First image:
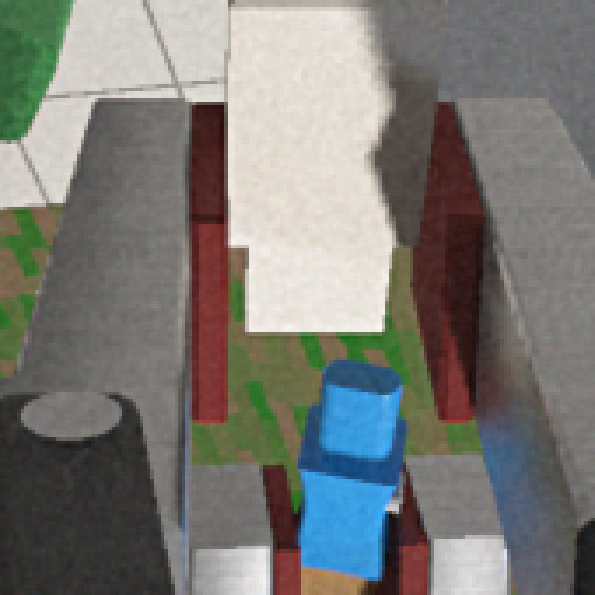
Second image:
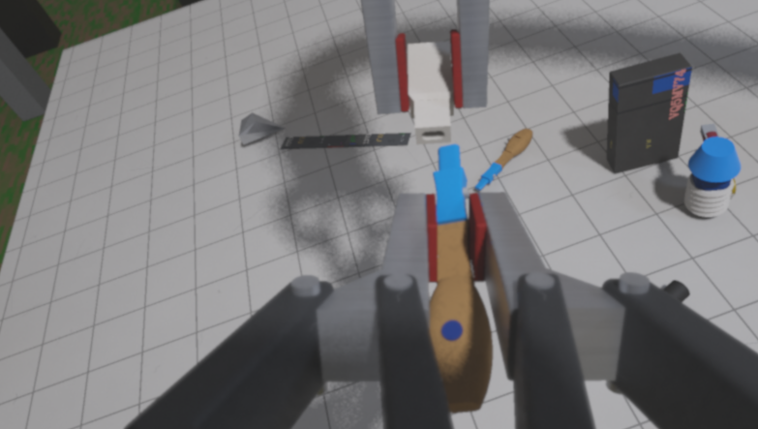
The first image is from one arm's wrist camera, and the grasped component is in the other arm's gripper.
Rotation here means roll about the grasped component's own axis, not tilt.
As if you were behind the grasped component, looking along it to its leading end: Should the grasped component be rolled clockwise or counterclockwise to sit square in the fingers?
Clockwise

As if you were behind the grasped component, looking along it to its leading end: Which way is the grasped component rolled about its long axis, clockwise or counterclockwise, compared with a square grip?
Counterclockwise

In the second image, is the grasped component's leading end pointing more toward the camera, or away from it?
Away
